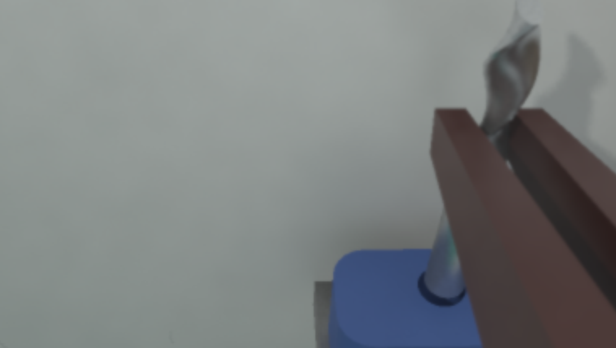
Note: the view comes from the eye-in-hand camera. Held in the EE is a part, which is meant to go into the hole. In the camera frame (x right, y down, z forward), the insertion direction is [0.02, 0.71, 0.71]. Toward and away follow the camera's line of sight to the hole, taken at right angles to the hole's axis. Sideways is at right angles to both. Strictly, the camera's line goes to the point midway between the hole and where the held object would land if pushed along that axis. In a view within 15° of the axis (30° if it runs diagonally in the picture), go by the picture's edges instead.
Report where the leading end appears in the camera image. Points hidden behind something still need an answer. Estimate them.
(443, 282)
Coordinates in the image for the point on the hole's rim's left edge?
(418, 280)
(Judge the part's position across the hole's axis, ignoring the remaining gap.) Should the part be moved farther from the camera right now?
Yes
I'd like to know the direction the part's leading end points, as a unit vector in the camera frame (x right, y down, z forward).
[0.00, 0.68, 0.73]
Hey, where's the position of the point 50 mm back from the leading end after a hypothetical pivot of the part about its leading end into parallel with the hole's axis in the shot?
(485, 118)
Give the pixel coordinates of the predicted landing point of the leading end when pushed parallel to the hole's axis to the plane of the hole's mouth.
(442, 290)
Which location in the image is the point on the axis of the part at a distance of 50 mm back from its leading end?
(492, 124)
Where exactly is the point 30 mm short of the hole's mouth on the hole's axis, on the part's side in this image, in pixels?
(463, 198)
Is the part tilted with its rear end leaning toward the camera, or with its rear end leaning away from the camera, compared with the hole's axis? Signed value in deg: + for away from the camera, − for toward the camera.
-1.4
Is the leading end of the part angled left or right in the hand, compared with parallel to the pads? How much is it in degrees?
0.0 degrees
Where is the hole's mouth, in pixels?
(441, 286)
